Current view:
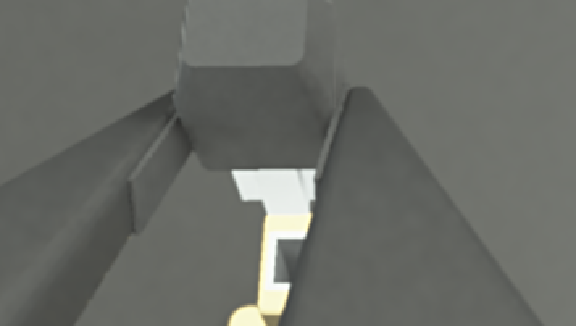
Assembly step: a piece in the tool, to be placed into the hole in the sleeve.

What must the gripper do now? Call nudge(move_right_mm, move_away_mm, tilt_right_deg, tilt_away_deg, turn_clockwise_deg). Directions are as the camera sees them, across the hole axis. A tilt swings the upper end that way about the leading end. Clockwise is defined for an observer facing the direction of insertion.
nudge(0.1, 0.3, 0, 0, 0)
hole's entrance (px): [316, 260]
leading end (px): [291, 176]
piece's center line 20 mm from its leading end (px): [267, 93]
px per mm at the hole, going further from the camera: 6.3
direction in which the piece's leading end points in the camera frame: [0.01, 0.50, 0.86]
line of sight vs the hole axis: 25°
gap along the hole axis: 2.69 cm
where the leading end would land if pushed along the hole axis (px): [316, 262]
